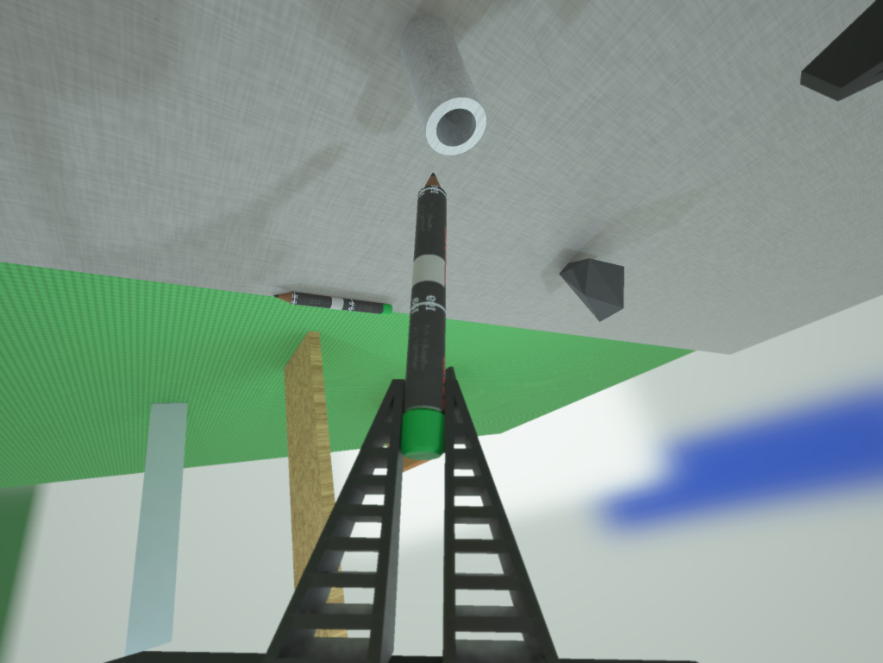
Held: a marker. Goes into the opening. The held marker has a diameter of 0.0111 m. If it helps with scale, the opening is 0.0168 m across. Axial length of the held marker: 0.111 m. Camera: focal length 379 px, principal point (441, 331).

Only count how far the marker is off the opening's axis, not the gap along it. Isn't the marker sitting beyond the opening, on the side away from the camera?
Yes
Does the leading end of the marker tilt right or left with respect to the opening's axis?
Right
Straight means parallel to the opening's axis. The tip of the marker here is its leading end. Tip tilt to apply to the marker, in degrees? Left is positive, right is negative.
+11°
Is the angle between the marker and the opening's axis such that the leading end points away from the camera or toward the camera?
Away
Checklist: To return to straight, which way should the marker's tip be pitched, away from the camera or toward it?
The tip should be pitched 9° toward the camera.
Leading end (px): (433, 173)
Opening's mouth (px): (456, 128)
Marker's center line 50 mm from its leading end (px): (429, 269)
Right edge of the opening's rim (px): (475, 120)
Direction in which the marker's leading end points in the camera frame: [0.01, -0.85, 0.52]
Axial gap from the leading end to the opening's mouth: 16.1 mm
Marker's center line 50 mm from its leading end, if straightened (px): (463, 275)
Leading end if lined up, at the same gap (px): (465, 155)
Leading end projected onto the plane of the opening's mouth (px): (425, 146)
